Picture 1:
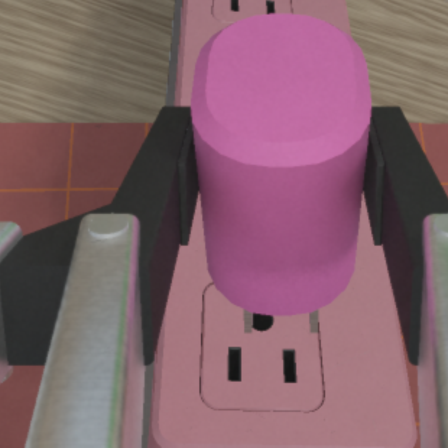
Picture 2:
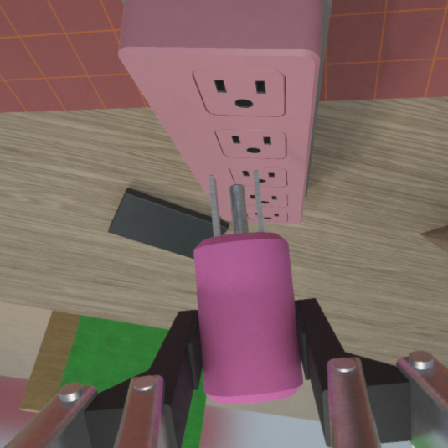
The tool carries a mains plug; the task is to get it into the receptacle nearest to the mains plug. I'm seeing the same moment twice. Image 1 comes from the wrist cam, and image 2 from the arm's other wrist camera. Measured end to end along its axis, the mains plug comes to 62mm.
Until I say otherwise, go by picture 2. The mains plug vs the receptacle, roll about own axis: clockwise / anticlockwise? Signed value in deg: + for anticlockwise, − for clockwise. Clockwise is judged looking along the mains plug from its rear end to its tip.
-3

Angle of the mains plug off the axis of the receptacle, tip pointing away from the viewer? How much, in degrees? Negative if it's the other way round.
-1

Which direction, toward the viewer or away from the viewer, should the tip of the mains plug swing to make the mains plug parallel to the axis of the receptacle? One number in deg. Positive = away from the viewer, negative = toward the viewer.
1

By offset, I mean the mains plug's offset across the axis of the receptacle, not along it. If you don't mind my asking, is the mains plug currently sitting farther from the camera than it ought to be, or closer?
closer

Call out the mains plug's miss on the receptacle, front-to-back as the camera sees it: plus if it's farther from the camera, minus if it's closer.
-5.2 mm
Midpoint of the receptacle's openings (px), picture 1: (261, 342)
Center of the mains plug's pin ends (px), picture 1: (281, 295)
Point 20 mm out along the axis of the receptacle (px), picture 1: (275, 298)
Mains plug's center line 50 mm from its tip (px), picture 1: (281, 127)
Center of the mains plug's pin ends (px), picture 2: (235, 180)
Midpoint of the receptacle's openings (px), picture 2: (242, 95)
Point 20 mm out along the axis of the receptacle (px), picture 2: (237, 153)
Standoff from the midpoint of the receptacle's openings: 30.5 mm
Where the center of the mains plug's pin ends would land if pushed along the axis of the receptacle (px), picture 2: (242, 87)
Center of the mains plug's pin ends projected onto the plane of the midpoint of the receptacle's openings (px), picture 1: (258, 364)

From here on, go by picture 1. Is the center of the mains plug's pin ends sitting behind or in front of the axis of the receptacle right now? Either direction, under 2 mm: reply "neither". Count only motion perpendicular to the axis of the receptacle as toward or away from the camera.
In front

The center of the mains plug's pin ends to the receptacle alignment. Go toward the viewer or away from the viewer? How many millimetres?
Away, 5.1 mm
